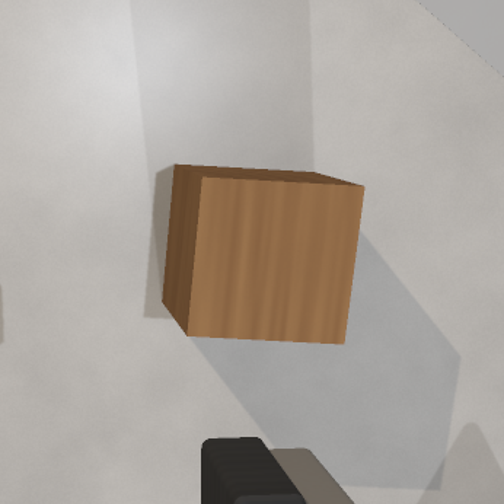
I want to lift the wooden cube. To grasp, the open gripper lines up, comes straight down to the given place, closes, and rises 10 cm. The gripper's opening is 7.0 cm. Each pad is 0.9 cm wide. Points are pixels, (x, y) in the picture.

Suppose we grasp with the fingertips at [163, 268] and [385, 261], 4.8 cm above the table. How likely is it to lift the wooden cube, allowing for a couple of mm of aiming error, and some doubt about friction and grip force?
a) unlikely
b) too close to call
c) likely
c
